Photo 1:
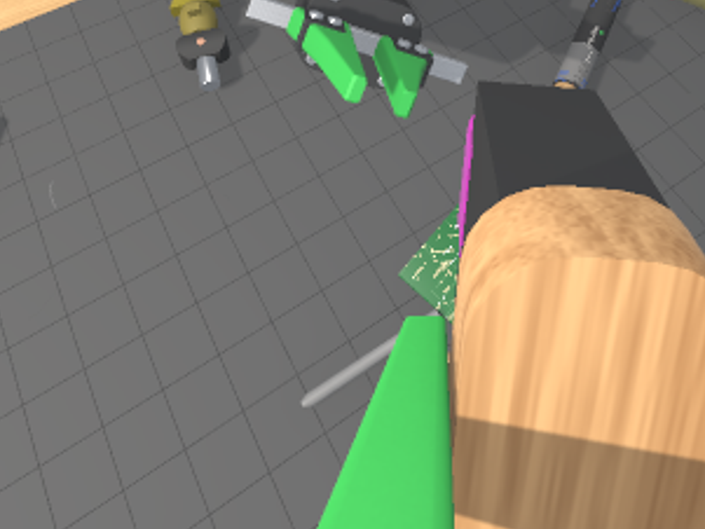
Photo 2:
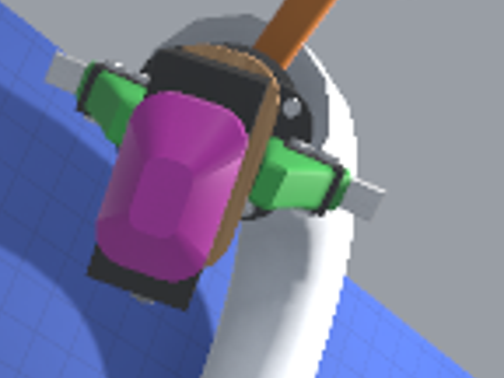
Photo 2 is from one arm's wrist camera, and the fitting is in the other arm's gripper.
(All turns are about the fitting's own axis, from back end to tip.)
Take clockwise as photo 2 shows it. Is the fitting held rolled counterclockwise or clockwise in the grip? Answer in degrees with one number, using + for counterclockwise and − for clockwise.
5

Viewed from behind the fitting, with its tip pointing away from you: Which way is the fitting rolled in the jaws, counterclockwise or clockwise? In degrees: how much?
Clockwise, 5°

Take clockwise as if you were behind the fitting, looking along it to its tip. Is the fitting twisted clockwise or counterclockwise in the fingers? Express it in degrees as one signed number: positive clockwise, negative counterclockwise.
5

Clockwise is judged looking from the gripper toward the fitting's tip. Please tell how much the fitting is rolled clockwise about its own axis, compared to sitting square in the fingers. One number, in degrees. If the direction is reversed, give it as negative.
5
